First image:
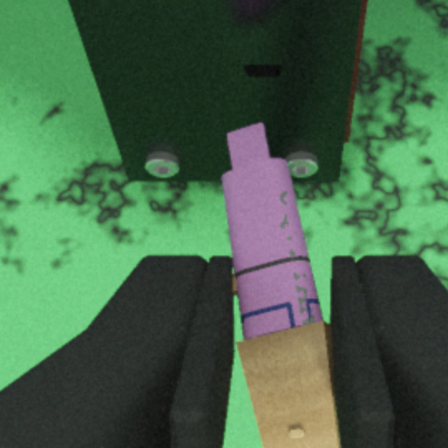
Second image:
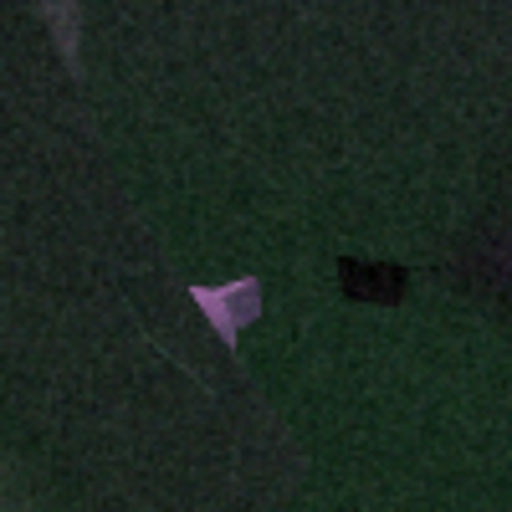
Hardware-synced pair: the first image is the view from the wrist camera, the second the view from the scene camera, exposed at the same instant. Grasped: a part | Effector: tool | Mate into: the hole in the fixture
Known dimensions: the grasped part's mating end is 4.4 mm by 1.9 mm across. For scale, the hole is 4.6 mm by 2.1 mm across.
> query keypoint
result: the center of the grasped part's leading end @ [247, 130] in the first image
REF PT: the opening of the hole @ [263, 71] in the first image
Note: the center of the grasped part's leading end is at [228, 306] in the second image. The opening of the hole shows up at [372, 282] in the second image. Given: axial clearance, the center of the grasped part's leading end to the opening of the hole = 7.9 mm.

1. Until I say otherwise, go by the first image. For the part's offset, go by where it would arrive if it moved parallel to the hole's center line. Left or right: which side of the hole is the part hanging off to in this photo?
left
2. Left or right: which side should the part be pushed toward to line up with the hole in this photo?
right
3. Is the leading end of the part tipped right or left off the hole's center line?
left
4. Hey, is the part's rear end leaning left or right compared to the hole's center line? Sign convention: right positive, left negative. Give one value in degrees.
10.4
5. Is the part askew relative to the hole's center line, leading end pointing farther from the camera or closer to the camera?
closer
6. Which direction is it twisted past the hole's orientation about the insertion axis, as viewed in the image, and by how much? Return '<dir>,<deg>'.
counterclockwise,20.6
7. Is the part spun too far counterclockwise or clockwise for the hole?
Counterclockwise
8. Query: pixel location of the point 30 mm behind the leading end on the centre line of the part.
[296, 400]
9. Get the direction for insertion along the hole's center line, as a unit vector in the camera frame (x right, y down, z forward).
[0.00, -0.92, 0.40]
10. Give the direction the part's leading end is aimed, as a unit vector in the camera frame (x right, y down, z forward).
[-0.18, -0.95, 0.25]
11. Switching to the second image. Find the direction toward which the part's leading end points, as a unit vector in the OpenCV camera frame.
[0.58, -0.37, 0.73]
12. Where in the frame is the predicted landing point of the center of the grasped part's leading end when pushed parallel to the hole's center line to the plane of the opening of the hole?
[345, 284]
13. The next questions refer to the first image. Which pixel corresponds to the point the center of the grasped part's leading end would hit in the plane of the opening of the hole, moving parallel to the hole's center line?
[248, 72]
